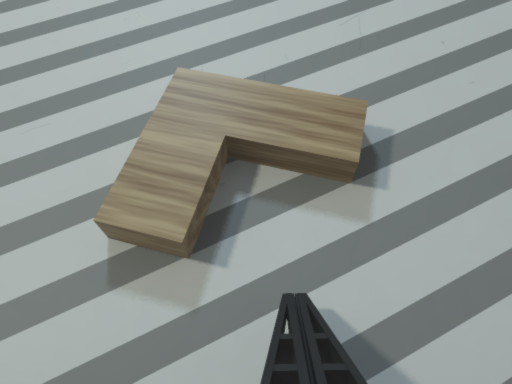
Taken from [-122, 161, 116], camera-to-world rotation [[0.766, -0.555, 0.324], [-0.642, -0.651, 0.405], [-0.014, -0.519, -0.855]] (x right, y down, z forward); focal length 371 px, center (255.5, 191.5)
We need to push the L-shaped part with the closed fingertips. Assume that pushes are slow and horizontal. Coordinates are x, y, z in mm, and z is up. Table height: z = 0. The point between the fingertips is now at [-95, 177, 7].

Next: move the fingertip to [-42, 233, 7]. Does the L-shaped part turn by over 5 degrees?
Yes
